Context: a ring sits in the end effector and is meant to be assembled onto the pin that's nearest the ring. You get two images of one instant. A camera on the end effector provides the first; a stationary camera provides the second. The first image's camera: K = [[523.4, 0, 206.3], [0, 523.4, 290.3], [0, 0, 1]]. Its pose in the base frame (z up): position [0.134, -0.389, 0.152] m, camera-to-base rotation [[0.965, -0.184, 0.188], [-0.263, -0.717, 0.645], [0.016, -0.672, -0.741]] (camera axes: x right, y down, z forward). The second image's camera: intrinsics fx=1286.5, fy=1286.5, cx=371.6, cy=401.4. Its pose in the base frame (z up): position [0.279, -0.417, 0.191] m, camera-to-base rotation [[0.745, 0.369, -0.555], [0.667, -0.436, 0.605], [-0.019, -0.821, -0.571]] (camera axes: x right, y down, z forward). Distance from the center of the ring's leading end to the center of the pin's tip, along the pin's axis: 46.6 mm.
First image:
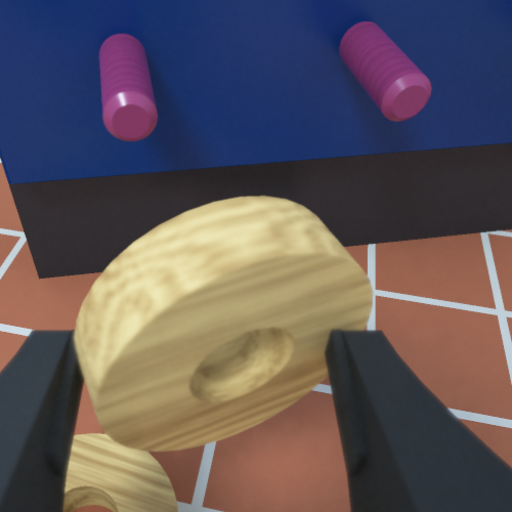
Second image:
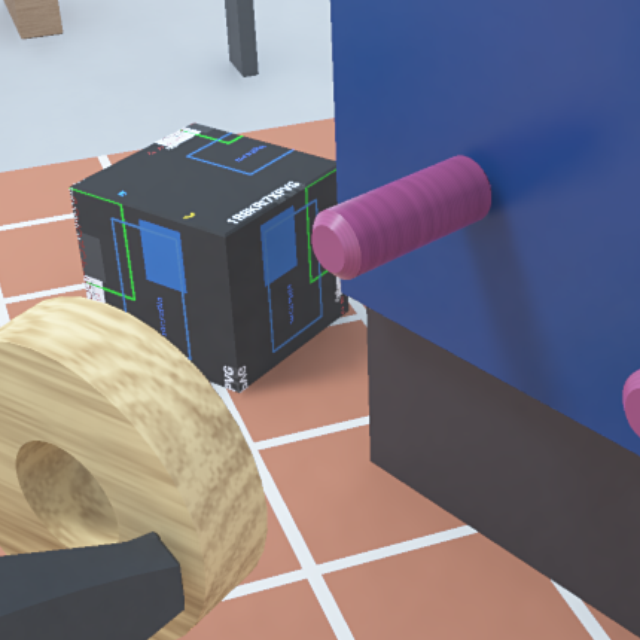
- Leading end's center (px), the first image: (210, 308)
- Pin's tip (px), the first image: (131, 121)
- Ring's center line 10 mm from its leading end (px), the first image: (234, 350)
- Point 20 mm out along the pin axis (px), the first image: (137, 174)
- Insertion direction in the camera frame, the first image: [-0.16, -0.73, 0.66]
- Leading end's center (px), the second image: (132, 449)
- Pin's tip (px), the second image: (328, 249)
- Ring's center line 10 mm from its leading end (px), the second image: (84, 486)
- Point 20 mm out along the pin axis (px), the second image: (230, 291)
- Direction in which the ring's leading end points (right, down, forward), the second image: [0.56, -0.49, 0.67]
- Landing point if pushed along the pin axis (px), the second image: (371, 331)
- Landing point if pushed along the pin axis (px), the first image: (178, 162)
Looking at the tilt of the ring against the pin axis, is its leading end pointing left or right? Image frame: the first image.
Left
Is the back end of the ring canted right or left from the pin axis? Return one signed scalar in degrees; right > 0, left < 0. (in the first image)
14
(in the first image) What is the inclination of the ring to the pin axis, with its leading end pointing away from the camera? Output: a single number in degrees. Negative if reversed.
-2
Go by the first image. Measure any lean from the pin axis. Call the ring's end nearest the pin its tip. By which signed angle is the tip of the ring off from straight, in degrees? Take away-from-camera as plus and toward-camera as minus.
-2°
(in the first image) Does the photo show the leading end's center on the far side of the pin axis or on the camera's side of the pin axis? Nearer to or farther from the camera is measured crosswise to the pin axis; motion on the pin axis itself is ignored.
Far side
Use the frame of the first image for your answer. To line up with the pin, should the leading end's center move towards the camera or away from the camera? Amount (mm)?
12.4 mm towards
